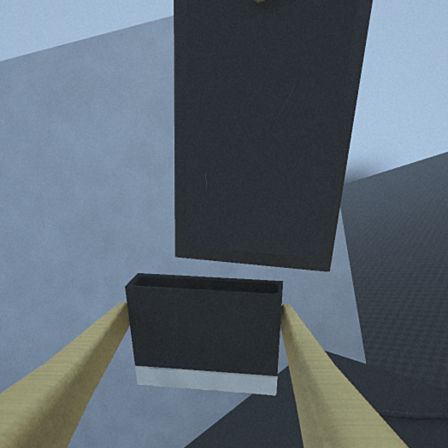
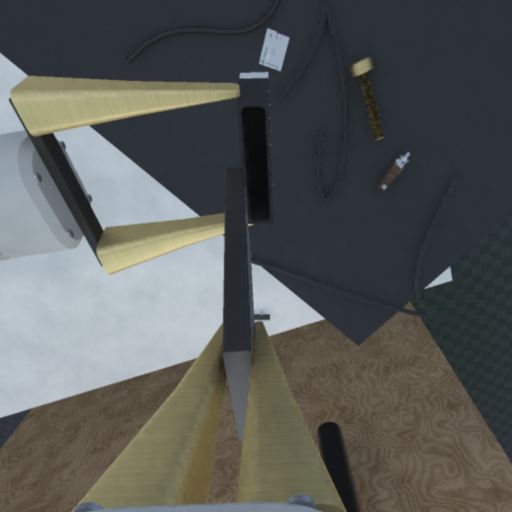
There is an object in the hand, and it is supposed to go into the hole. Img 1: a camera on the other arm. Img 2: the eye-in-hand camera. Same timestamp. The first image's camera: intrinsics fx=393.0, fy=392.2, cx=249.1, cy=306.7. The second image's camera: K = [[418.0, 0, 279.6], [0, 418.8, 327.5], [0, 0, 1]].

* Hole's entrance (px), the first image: (206, 283)
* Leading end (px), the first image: (252, 261)
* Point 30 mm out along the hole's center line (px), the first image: (204, 214)
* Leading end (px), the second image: (239, 219)
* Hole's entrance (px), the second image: (256, 169)
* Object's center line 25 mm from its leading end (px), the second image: (240, 246)
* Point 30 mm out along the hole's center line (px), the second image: (256, 197)
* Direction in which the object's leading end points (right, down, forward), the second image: [-0.08, -0.74, 0.67]
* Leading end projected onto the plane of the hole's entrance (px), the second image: (240, 205)
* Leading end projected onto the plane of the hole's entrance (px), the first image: (251, 296)
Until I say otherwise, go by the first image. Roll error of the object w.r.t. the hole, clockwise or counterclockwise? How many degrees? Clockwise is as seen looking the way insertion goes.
0 degrees
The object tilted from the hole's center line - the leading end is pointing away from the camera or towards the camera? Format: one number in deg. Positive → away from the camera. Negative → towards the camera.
-2
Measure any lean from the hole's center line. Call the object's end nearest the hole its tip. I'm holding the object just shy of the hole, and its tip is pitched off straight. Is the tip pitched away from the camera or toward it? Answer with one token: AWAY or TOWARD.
TOWARD
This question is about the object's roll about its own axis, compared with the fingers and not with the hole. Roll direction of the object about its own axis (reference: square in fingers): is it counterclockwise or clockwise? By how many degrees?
0 degrees
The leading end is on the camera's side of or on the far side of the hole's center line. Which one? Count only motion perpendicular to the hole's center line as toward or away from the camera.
Camera's side
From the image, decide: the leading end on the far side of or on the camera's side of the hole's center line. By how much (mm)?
Camera's side, 13.6 mm
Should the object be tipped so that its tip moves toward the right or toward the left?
Its tip should move toward the right.
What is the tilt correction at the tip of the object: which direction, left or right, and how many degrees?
Right, 3°
